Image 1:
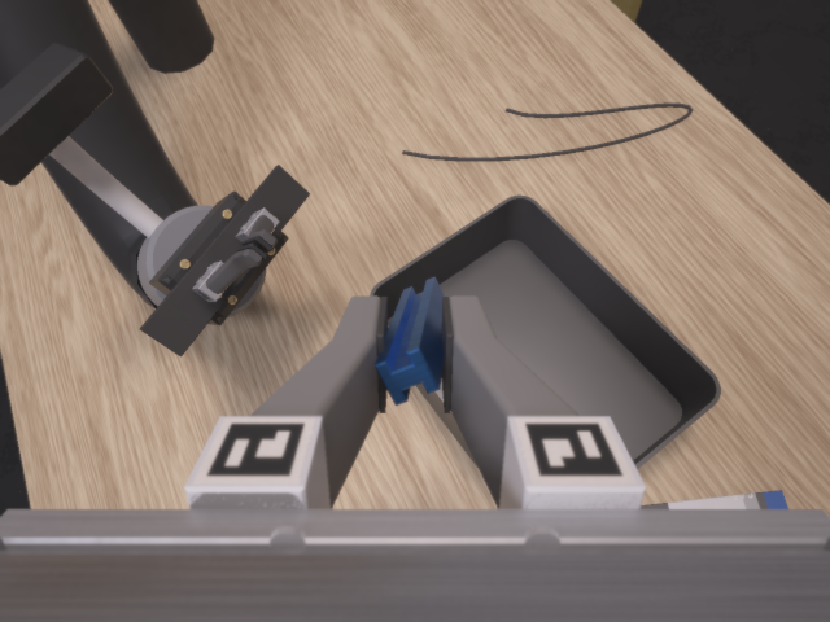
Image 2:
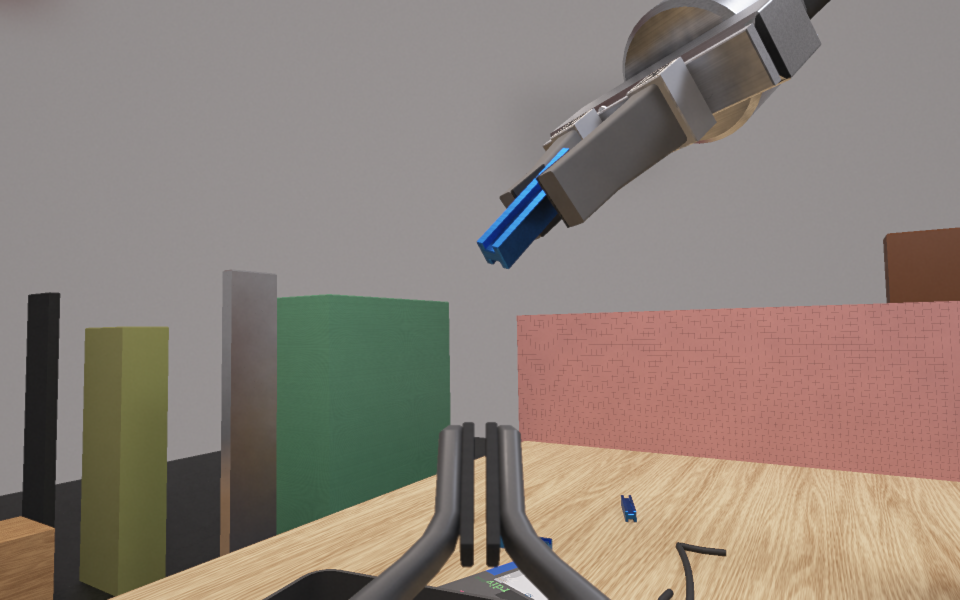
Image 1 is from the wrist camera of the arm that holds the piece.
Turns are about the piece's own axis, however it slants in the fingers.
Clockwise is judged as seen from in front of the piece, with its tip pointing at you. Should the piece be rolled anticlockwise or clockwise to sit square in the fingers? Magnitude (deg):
anticlockwise, 25.3 deg

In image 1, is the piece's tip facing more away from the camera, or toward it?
away

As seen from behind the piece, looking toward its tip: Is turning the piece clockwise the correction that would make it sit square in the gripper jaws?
yes

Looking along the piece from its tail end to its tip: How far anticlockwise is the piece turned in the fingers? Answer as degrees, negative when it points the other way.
25.3
